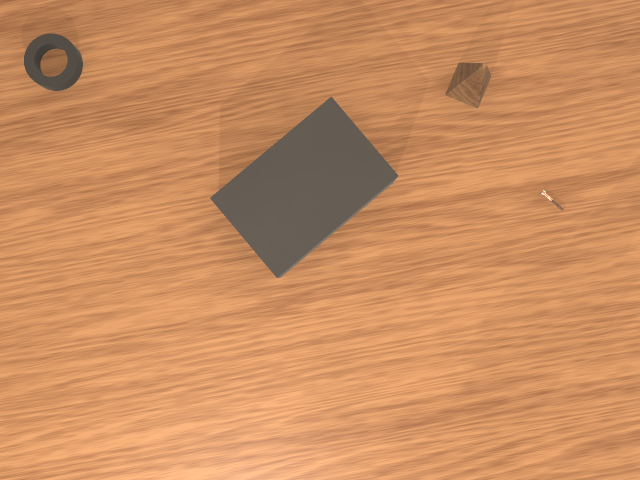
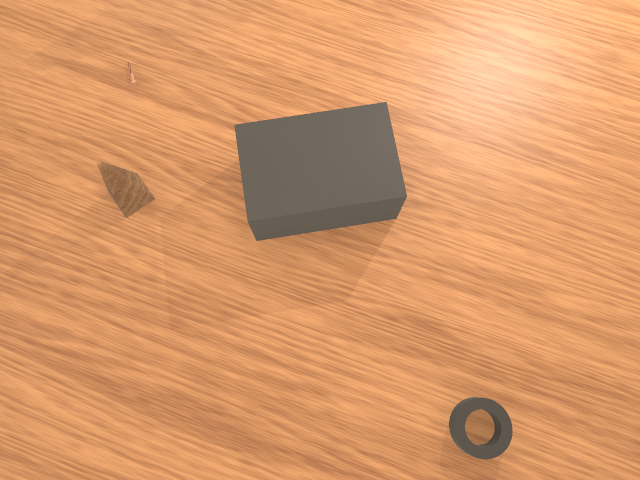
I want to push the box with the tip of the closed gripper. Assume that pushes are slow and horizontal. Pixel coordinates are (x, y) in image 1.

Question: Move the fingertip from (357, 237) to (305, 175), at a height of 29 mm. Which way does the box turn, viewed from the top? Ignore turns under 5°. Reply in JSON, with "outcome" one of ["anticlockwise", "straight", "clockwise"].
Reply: {"outcome": "anticlockwise"}
